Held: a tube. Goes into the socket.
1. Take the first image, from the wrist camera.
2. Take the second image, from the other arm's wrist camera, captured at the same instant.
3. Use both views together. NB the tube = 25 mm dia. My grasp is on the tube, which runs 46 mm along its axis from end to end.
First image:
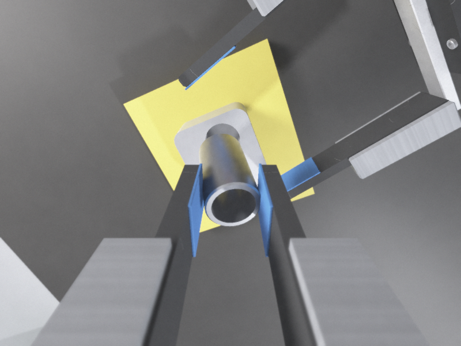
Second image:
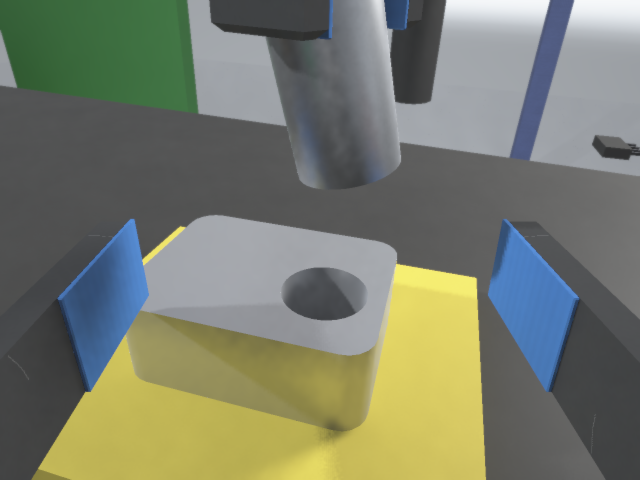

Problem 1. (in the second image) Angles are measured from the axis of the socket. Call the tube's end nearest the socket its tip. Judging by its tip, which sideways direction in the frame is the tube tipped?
Right
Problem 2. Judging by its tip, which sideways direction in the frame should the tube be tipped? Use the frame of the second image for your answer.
Left
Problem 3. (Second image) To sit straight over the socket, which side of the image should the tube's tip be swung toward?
Left
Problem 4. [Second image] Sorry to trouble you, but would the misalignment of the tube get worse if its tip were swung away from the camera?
Yes
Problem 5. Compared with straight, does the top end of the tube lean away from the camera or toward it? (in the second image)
toward
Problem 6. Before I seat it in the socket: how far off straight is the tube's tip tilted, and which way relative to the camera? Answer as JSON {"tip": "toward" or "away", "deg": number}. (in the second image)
{"tip": "away", "deg": 2}
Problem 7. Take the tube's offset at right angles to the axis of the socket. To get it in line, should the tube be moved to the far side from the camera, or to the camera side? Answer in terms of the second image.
To the far side from the camera, 3 mm.
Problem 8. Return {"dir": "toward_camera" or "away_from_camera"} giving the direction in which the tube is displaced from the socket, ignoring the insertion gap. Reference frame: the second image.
{"dir": "toward_camera"}
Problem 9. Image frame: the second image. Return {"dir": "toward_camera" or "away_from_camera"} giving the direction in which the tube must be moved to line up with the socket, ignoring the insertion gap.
{"dir": "away_from_camera"}
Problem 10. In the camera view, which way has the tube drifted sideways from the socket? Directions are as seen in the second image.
To the right
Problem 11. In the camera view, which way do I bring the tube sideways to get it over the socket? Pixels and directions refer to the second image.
To the left
